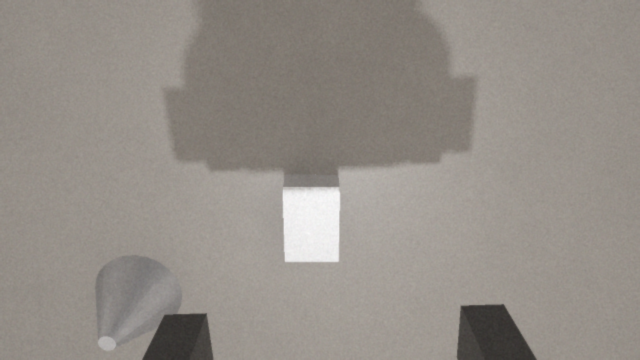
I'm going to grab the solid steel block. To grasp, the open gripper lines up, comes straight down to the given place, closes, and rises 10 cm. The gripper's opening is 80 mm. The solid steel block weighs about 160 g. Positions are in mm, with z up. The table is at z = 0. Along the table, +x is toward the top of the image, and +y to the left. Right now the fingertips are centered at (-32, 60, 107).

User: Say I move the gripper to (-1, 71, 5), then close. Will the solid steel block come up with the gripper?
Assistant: No.

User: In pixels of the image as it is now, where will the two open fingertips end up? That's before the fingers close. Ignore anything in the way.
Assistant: (227, 151) and (386, 145)

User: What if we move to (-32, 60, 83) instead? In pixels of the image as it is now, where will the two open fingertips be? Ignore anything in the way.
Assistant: (225, 294) and (440, 287)

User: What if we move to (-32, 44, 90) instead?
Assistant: (267, 306) and (491, 299)

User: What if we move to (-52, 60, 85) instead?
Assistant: (227, 341) and (437, 335)

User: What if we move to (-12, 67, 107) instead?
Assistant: (181, 284) and (440, 276)

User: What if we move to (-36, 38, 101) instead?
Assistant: (281, 336) and (518, 329)

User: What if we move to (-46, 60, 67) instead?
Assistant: (235, 299) and (428, 293)
